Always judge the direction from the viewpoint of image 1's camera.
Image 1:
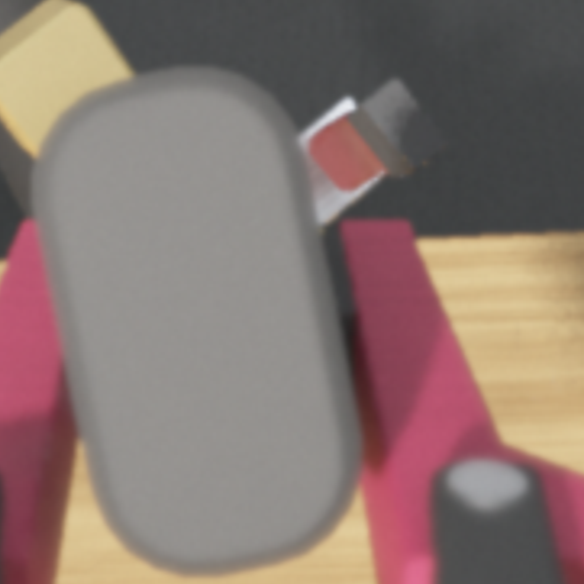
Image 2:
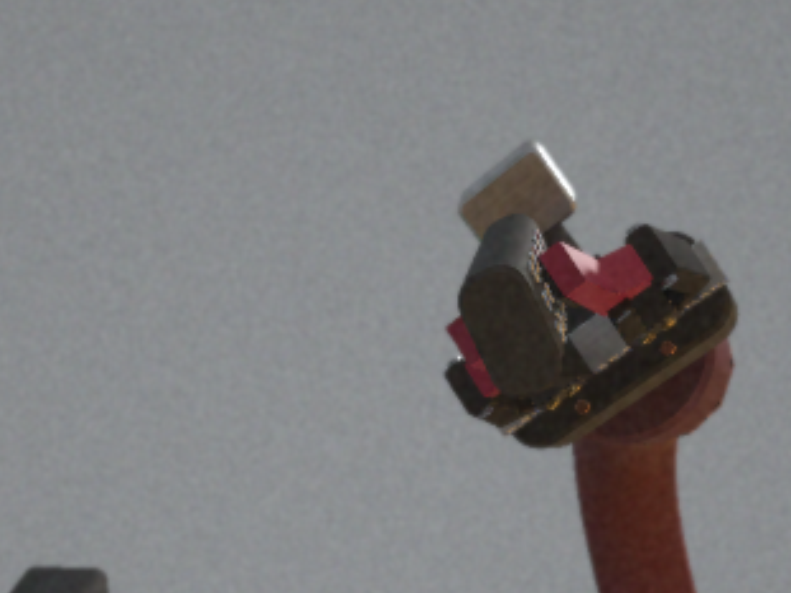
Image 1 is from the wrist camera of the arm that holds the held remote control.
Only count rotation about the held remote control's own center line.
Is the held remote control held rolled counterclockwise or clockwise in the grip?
Counterclockwise
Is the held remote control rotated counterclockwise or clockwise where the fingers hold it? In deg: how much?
11 deg counterclockwise
